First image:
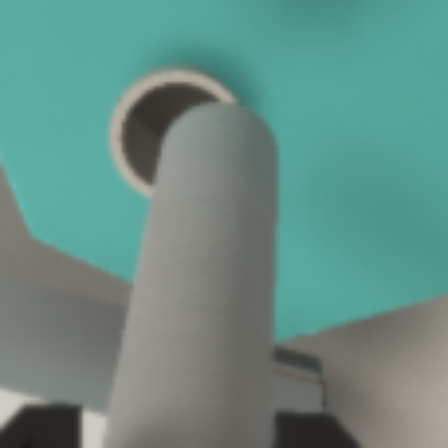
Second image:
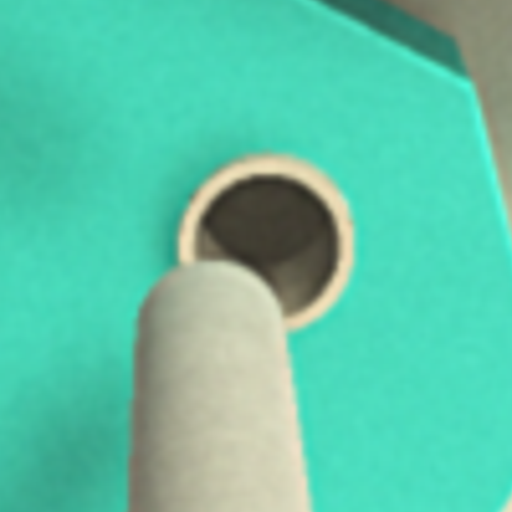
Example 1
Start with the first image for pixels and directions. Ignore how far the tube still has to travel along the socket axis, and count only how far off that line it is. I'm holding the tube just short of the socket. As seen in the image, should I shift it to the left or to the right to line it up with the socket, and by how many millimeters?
To the left, 5 mm
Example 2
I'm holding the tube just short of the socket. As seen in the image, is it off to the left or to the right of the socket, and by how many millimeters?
To the right, 5 mm
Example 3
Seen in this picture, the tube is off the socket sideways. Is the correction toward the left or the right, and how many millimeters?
Toward the left, 5 mm
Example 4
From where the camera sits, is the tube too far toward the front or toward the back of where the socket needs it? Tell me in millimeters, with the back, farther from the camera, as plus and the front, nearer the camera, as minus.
-3 mm
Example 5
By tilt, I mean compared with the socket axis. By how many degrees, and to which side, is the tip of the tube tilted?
2° to the right
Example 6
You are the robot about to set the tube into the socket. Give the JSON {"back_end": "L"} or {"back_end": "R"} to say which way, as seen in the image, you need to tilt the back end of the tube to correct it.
{"back_end": "R"}
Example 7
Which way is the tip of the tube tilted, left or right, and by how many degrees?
Right, 2 degrees
